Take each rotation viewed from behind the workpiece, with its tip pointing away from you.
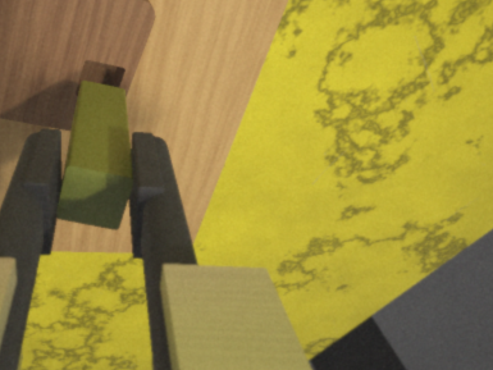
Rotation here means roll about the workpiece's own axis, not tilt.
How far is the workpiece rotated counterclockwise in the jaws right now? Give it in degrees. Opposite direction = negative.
-11
